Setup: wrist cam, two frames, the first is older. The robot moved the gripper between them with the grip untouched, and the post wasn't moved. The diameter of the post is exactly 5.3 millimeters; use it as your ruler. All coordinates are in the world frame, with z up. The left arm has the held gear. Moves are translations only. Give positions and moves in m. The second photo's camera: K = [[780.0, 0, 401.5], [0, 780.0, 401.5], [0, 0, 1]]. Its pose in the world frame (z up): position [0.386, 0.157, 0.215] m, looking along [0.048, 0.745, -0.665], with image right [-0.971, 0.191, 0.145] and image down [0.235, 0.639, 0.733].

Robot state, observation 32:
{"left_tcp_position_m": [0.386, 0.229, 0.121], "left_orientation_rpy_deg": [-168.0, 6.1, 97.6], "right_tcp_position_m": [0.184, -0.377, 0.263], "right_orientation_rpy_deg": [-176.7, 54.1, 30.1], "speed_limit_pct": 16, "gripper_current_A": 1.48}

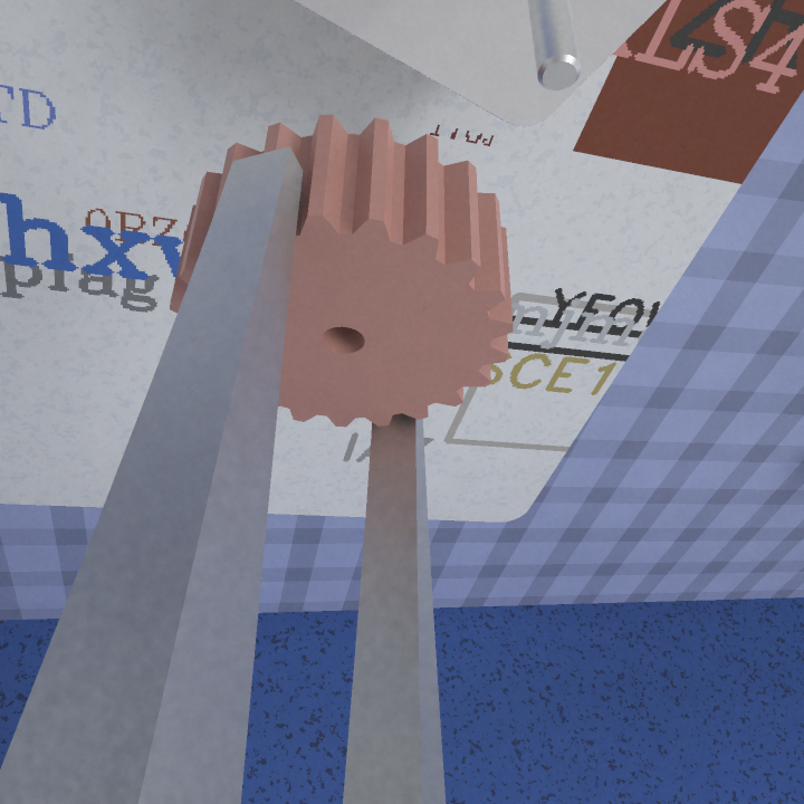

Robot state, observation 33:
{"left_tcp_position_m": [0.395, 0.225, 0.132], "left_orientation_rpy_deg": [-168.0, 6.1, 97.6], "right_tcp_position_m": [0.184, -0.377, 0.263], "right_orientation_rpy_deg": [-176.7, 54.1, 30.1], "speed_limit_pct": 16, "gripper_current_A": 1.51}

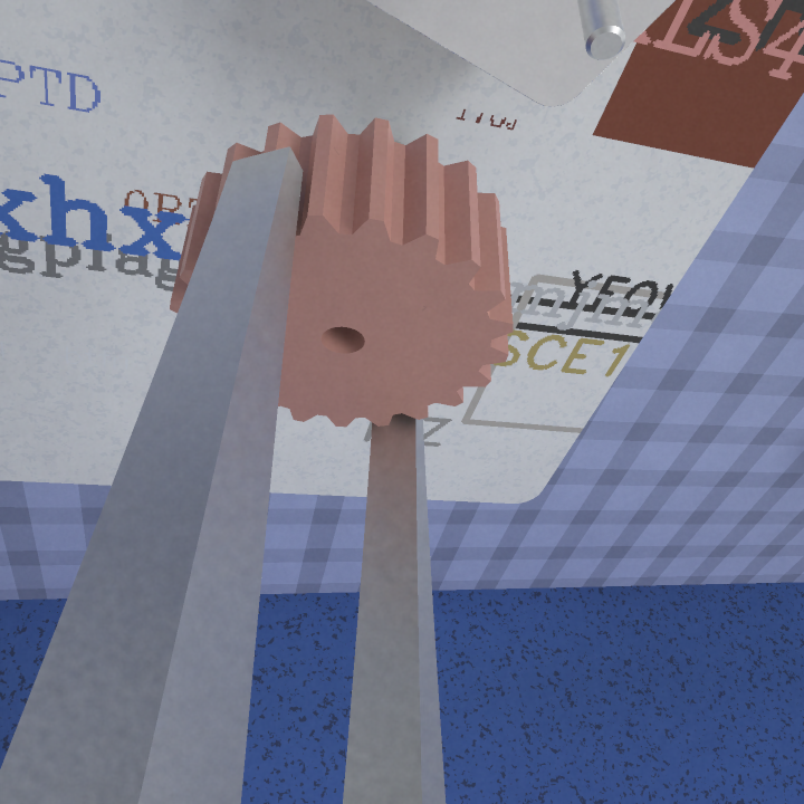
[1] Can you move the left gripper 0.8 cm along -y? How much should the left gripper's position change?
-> [0.000, -0.008, 0.000]
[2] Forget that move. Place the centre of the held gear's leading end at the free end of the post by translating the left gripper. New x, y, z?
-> [0.355, 0.211, 0.122]
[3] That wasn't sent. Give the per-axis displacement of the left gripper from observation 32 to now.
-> [0.009, -0.004, 0.011]
